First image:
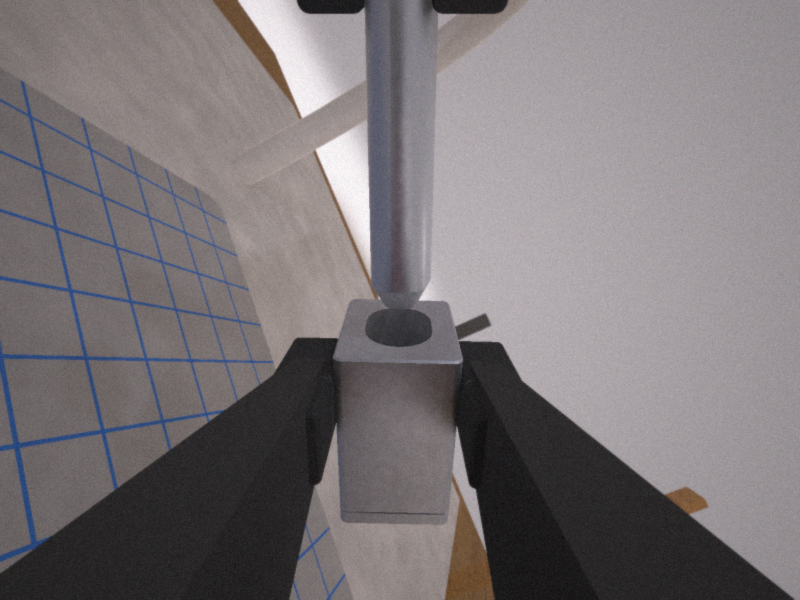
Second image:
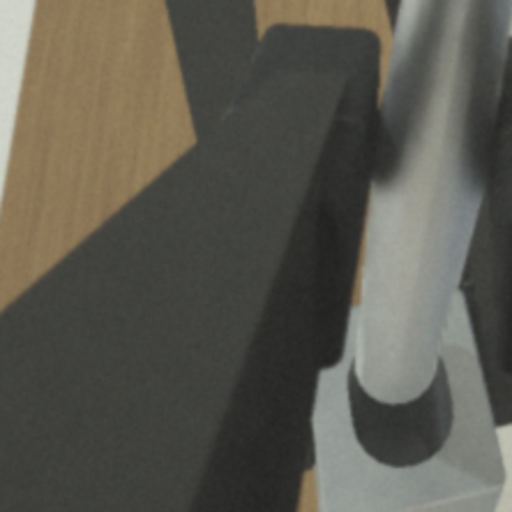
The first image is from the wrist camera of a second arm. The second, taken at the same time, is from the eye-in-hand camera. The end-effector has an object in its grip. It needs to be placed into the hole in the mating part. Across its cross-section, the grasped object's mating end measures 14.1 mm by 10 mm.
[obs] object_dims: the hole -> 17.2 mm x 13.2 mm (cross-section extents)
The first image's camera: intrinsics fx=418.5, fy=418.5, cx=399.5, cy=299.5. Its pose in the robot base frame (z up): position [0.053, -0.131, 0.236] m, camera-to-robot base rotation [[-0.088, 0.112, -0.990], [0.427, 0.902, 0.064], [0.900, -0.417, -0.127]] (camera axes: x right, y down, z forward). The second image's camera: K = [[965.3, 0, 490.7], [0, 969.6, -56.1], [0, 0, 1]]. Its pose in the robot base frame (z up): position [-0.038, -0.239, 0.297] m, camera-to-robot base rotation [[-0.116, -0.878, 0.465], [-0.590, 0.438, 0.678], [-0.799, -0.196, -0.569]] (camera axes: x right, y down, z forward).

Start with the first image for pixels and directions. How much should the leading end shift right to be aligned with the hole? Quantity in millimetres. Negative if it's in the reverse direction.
-0.4
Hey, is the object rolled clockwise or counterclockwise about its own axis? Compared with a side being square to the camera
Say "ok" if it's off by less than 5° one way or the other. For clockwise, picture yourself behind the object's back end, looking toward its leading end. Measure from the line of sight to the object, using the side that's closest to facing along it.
Clockwise
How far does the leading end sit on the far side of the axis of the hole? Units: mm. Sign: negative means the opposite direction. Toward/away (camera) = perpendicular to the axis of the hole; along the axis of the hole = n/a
-2.7
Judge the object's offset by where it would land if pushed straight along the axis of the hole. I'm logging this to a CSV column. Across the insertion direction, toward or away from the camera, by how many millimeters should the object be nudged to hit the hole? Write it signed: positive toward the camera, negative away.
-2.7
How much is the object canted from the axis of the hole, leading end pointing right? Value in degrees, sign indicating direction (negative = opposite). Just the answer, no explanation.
1
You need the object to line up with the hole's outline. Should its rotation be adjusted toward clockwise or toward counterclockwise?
It should be adjusted toward counterclockwise.
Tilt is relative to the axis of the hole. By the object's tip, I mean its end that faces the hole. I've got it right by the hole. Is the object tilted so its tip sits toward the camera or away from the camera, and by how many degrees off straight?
Tip toward the camera, 3°
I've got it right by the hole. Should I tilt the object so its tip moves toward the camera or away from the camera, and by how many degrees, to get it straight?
Tip away from the camera, 3°
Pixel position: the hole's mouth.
(398, 325)
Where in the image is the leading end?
(401, 301)
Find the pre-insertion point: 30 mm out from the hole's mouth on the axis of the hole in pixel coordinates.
(402, 169)
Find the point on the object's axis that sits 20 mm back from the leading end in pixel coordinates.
(402, 192)
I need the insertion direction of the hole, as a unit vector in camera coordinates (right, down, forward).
[-0.02, 0.92, 0.39]
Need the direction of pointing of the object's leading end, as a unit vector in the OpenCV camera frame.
[0.00, 0.94, 0.34]
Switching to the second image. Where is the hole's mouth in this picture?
(400, 396)
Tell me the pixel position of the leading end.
(395, 355)
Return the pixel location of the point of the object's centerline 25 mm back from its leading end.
(409, 272)
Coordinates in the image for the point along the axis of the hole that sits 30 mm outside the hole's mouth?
(410, 290)
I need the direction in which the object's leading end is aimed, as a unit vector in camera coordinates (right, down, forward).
[-0.14, 0.67, 0.73]
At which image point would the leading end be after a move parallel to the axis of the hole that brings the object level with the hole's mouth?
(393, 375)
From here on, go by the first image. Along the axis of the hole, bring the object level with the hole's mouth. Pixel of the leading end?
(400, 331)
